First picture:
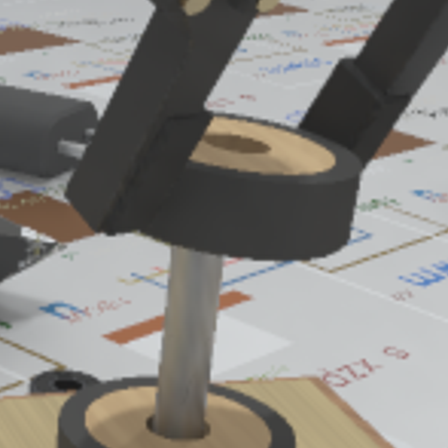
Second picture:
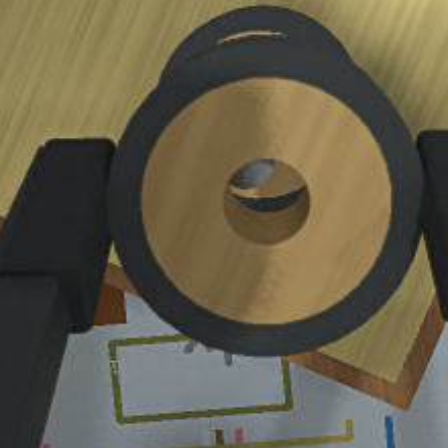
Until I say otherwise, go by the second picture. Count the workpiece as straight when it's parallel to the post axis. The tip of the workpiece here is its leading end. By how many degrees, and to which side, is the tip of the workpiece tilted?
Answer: 2.3° to the left

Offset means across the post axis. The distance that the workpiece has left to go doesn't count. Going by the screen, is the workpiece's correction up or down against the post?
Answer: The correction is up on the screen.

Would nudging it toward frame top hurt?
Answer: No

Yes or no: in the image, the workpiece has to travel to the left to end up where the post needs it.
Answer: Yes
